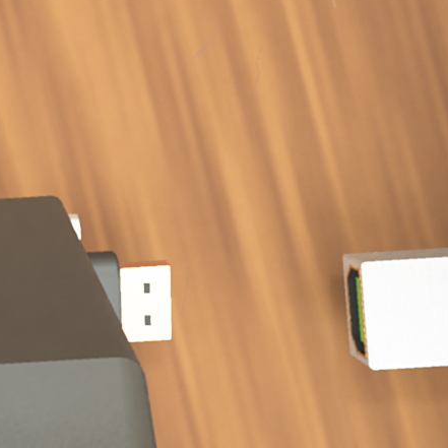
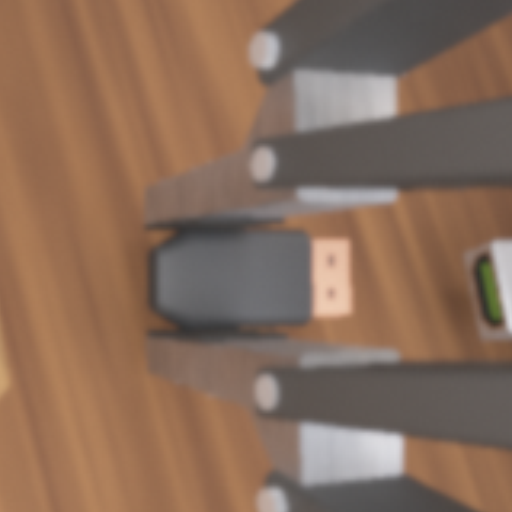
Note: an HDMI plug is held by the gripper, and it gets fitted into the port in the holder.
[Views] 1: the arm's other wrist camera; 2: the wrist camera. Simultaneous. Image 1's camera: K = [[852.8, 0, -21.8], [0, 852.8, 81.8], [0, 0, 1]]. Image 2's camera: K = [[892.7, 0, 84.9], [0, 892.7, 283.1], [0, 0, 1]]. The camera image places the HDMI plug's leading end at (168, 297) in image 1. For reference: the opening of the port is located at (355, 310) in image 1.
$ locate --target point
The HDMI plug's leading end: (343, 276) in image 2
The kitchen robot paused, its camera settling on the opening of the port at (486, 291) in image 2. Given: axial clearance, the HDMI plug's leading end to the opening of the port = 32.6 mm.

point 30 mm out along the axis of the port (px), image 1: (186, 320)
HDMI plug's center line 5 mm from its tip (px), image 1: (140, 298)
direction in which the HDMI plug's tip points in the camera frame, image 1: [1.00, -0.06, -0.01]
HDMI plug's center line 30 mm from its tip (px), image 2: (202, 279)
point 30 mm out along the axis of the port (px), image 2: (362, 294)
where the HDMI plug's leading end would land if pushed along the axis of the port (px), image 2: (477, 274)
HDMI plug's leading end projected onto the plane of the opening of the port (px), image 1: (350, 286)
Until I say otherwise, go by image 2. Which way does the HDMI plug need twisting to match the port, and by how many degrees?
Counterclockwise, 14°
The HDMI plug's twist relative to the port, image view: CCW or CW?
CW
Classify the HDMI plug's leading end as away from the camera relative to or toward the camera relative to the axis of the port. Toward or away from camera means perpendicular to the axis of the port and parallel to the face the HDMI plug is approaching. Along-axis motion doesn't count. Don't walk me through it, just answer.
away
